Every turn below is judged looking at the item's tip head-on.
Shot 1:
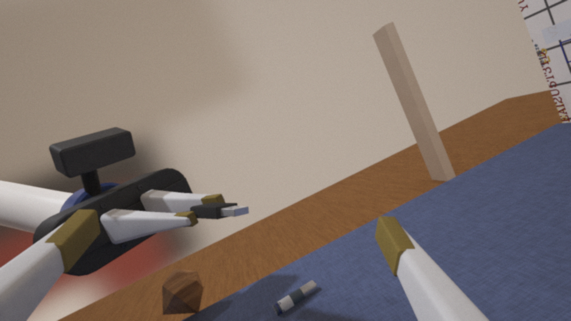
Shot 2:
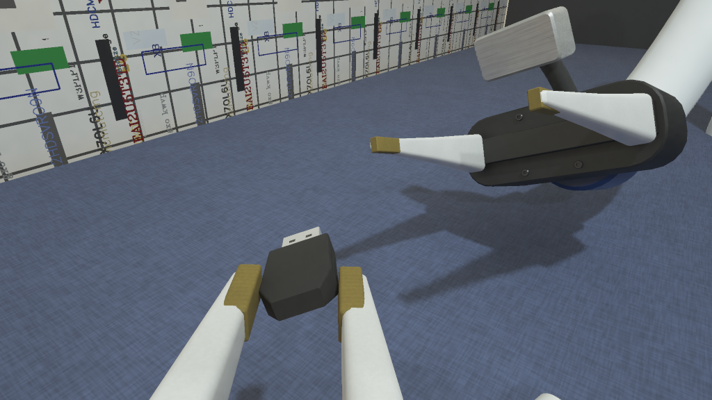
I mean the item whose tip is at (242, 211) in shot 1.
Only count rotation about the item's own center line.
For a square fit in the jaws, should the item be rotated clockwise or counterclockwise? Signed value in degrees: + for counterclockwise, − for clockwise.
20

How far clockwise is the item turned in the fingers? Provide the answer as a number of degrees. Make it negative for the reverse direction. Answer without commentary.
20
